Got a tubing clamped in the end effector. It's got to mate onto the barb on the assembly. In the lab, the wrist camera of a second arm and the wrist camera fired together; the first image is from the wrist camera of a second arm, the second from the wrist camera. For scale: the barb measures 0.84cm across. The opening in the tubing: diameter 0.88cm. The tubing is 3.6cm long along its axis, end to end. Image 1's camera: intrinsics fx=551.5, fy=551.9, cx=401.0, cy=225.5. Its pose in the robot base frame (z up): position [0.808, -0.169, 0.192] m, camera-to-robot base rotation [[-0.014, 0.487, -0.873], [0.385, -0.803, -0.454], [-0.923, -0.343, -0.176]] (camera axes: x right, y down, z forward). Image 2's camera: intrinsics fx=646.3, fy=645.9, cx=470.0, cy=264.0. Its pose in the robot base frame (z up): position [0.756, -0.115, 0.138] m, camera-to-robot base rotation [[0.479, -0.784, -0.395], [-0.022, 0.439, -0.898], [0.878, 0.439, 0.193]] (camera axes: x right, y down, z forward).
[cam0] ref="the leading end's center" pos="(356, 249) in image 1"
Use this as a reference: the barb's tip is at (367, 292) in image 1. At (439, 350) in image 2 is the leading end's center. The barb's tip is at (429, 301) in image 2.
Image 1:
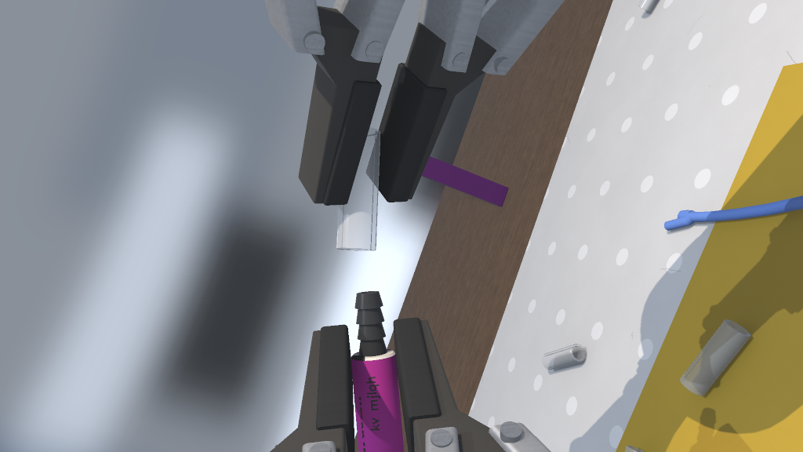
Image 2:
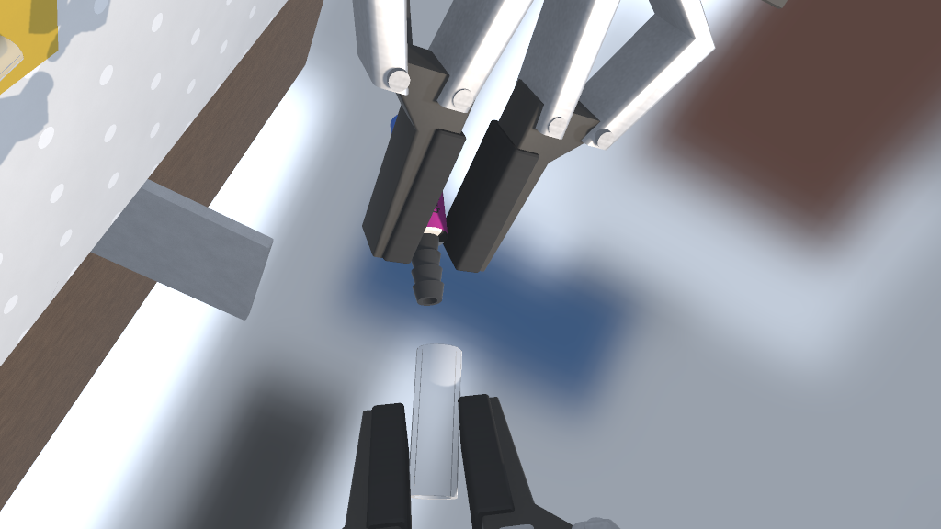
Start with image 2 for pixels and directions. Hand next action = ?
Tilt the tubing's back end 8° right, pivoting on its leading end. Move the tubing 1.3 mm left and 2.4 mm towards the camera. Then slide it straight on.
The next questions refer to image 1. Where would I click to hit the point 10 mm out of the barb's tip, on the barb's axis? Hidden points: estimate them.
(364, 258)
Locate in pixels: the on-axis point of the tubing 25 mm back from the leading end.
(359, 166)
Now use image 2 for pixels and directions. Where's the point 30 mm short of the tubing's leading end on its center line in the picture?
(433, 472)
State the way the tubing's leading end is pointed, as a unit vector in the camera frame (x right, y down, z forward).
[0.03, -0.91, 0.42]
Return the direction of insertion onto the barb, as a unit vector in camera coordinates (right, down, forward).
[-0.11, -0.91, 0.40]
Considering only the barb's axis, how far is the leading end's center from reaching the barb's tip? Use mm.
12.7 mm
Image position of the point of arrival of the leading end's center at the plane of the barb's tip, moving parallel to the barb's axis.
(434, 303)
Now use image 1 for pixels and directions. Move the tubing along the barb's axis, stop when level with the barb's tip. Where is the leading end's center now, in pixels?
(359, 292)
